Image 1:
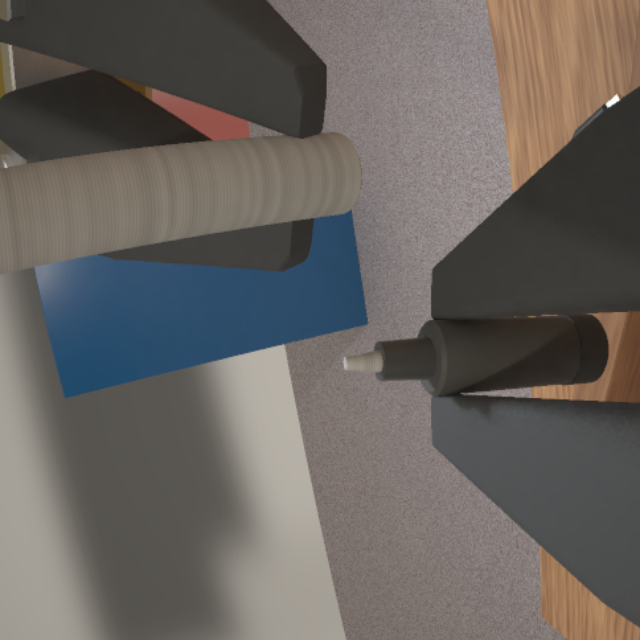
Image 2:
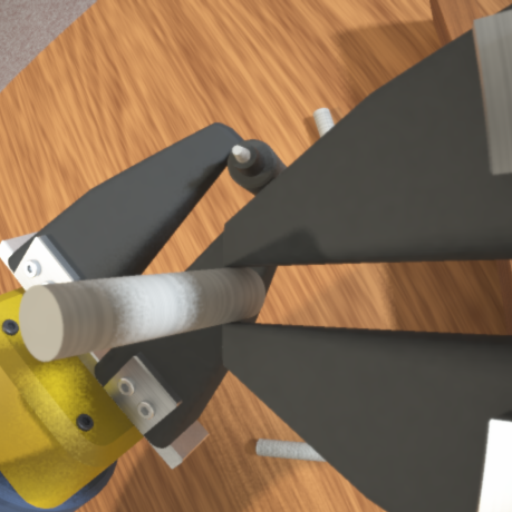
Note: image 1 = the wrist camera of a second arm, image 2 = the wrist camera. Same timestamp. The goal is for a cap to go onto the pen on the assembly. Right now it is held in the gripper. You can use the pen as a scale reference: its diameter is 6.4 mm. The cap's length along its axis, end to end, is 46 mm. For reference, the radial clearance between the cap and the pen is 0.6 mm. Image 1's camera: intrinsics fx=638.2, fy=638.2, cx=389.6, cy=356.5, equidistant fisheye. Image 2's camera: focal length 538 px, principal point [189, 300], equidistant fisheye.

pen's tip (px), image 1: [345, 363]
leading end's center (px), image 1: [338, 173]
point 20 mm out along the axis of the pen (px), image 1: [204, 372]
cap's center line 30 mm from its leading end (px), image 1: [84, 205]
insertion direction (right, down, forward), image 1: [0.94, -0.06, 0.32]
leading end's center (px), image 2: [244, 292]
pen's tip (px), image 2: [236, 150]
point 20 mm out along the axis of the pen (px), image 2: [207, 123]
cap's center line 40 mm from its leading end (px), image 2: [77, 317]
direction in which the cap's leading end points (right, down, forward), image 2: [0.63, -0.10, 0.77]
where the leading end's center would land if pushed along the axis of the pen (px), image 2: [249, 292]
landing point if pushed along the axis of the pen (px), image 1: [373, 174]

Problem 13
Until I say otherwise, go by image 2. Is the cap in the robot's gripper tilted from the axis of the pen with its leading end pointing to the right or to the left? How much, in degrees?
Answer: right, 20.0°

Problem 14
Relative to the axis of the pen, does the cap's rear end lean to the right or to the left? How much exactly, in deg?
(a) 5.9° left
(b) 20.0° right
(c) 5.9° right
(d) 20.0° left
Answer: d

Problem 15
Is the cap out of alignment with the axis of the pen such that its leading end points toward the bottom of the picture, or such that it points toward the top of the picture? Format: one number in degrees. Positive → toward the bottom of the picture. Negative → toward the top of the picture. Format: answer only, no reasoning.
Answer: -3.6

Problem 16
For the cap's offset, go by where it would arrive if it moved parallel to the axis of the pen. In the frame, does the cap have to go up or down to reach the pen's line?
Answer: It has to go up in the frame.

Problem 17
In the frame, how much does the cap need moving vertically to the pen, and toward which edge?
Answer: 29 mm, toward the top edge

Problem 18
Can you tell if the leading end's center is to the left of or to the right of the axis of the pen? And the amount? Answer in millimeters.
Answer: right, 2 mm
